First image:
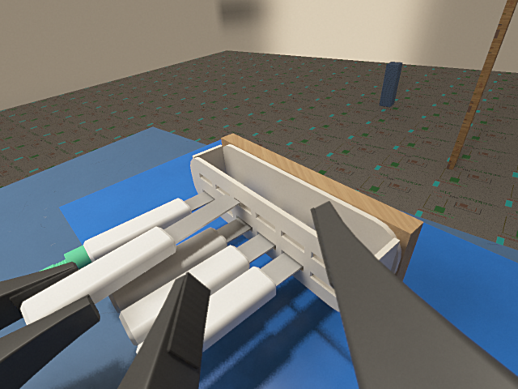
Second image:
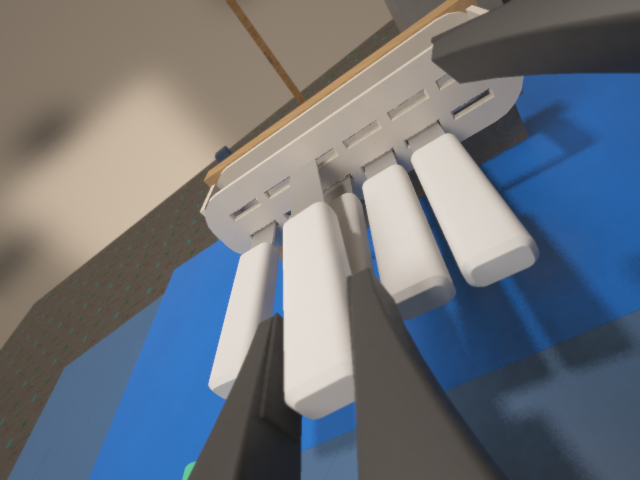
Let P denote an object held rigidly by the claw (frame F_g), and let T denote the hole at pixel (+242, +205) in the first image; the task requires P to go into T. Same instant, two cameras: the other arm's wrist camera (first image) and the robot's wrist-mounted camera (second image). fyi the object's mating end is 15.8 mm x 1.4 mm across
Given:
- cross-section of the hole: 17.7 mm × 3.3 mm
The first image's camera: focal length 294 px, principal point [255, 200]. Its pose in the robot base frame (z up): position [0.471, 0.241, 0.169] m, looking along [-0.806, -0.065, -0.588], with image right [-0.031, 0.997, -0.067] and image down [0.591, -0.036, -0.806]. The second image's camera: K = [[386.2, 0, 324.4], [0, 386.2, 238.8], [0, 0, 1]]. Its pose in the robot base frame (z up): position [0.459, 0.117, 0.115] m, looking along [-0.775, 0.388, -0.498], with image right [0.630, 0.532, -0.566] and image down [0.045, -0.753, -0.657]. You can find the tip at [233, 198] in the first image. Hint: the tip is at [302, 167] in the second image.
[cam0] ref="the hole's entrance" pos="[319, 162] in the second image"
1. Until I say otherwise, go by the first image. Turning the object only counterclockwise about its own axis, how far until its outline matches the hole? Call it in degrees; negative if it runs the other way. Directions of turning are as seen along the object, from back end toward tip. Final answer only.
0
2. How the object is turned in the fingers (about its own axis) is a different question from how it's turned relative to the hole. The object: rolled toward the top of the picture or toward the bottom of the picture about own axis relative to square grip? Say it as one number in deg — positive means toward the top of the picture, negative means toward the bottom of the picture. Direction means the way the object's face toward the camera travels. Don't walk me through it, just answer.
0
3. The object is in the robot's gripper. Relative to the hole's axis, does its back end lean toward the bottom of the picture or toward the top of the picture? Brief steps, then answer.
Tip at [233, 198]
50 mm back along its center line: [172, 235]
If it were straight, that would be at [168, 231]
The difference has a component of 5.0 px toward the bottom of the picture
At about 1.61 px/mm, that's 5.0 / 1.61 = 3.1 mm
Its back end leans asin(3.1 / 50) = 4° that way, so its tip points toward the top of the picture
Final answer: Down
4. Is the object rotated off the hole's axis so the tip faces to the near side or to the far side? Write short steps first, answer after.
If it were straight, the object would be seen about 65° from end-on
It's seen about 60° from end-on
Its back end leans 65 - 60 = 5° to the near side, so its tip points to the far side
Final answer: Far side
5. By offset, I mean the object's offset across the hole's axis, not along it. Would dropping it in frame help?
Yes
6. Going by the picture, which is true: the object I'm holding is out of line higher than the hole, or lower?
higher
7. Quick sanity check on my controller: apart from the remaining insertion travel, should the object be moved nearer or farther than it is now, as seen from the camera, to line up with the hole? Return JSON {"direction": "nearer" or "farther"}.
{"direction": "nearer"}
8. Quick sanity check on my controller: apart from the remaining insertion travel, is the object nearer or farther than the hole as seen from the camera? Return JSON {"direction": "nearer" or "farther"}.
{"direction": "farther"}
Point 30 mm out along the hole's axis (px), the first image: [205, 225]
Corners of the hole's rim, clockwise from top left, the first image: [234, 198], [249, 209], [250, 213], [235, 202]
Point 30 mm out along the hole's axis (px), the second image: [320, 192]
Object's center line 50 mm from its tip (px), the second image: [309, 217]
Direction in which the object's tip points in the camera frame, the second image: [-0.10, -0.54, 0.83]
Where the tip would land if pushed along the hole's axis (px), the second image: [302, 165]
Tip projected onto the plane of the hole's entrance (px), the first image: [234, 197]
